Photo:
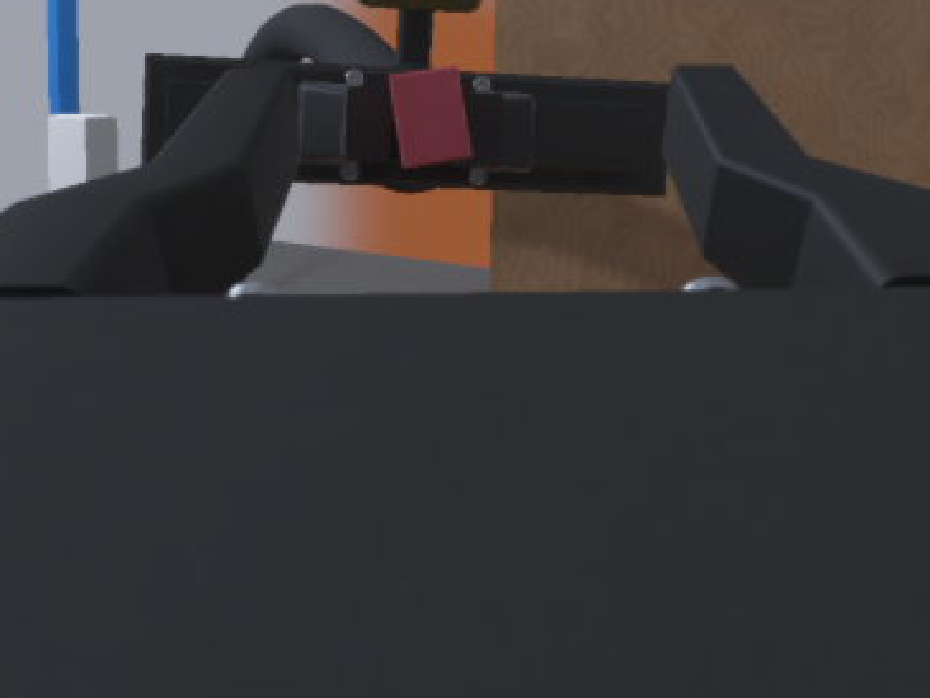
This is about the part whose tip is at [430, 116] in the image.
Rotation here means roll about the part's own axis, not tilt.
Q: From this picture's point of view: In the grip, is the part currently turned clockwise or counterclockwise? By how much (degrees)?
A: 11.7° counterclockwise

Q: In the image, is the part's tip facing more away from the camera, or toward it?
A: Toward
